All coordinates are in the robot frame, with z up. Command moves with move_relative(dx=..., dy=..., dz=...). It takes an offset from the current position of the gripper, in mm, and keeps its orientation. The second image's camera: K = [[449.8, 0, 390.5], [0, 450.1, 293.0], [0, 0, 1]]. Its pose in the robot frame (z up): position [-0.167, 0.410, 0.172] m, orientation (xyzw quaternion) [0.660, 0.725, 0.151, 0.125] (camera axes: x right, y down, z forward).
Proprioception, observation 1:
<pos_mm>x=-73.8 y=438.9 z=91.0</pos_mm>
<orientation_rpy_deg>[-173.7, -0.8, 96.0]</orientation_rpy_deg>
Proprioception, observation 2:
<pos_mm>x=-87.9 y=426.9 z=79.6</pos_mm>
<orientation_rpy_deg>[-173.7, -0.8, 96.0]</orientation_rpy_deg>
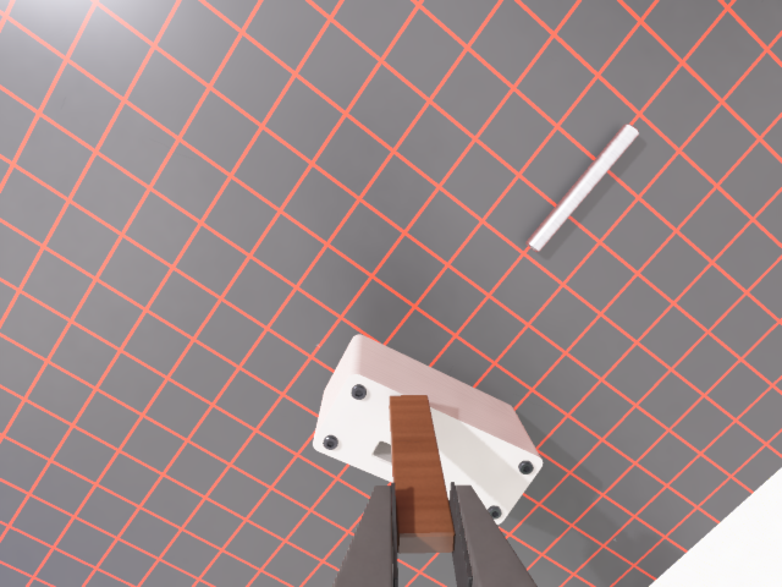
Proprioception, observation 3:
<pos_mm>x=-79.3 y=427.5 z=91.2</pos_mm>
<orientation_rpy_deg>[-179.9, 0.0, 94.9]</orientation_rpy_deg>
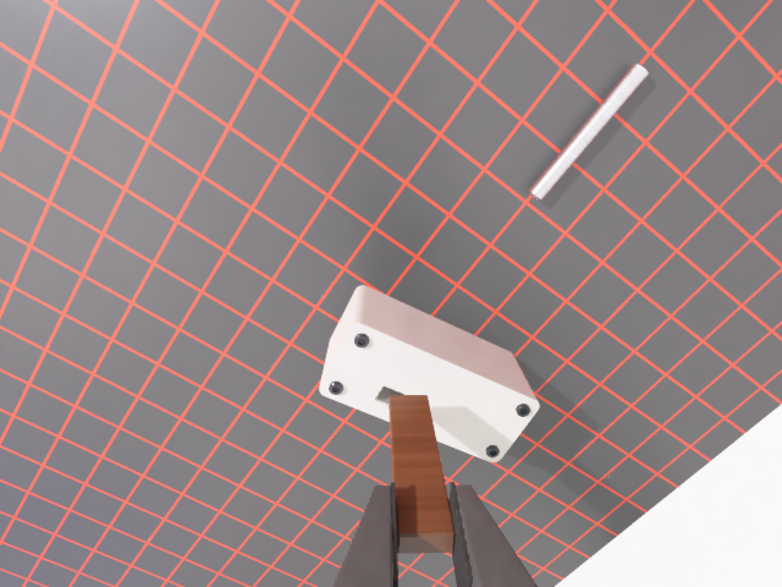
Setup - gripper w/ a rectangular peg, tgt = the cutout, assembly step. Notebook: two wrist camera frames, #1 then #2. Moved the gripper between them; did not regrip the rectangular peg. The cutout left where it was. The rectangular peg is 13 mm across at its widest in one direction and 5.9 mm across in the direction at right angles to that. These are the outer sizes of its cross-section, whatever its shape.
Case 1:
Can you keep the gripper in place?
move_relative(dx=0.0, dy=0.0, dz=0.0)
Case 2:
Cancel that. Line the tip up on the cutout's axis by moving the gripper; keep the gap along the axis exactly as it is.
move_relative(dx=9.3, dy=-2.7, dz=0.0)
